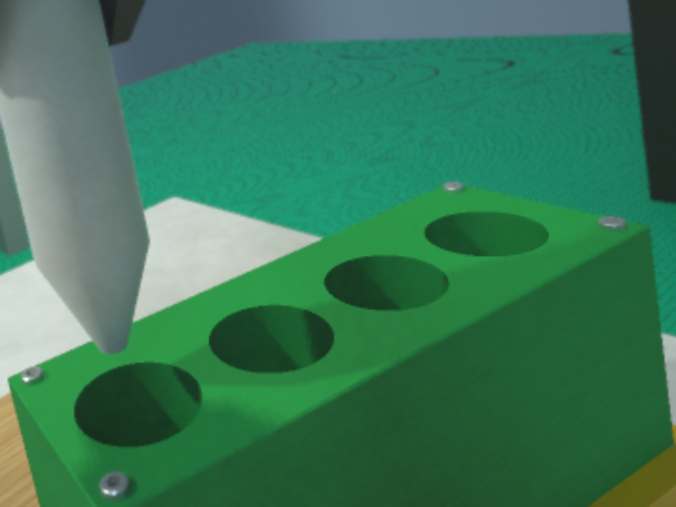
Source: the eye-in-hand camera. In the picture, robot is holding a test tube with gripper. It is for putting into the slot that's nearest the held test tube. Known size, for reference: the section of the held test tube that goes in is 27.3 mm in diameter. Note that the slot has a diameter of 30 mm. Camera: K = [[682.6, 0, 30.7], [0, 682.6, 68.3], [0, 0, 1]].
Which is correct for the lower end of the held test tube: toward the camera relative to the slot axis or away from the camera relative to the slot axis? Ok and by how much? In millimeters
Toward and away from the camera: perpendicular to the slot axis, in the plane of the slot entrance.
Away, 6.4 mm

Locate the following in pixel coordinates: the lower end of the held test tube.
[113, 345]

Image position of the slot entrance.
[137, 400]

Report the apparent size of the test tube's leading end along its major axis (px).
29 px

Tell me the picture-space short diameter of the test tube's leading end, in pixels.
15 px

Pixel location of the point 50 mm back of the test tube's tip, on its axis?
[68, 145]

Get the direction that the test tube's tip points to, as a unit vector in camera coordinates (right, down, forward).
[0.22, 0.97, 0.12]

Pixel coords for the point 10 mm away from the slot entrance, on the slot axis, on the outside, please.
[128, 361]

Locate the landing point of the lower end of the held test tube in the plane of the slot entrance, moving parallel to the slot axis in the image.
[122, 386]
